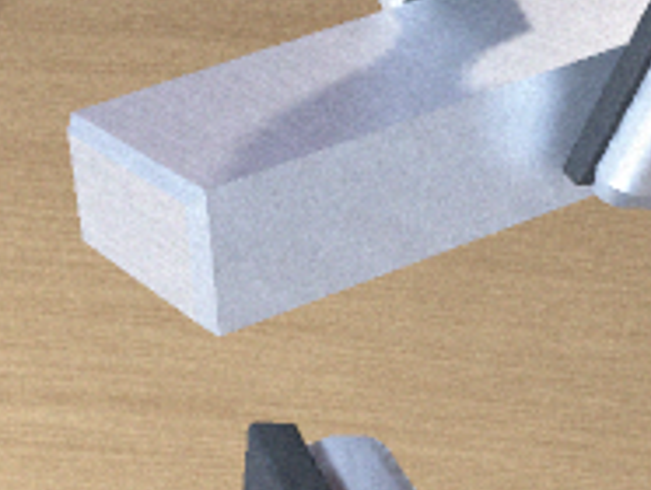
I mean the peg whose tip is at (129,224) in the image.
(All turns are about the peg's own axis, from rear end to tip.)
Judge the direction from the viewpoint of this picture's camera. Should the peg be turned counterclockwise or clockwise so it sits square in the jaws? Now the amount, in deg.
clockwise, 12°
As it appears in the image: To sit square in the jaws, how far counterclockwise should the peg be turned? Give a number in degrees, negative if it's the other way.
-12
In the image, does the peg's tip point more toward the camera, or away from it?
toward
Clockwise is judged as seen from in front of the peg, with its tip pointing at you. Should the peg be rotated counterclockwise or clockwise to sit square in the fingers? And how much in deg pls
clockwise, 12°
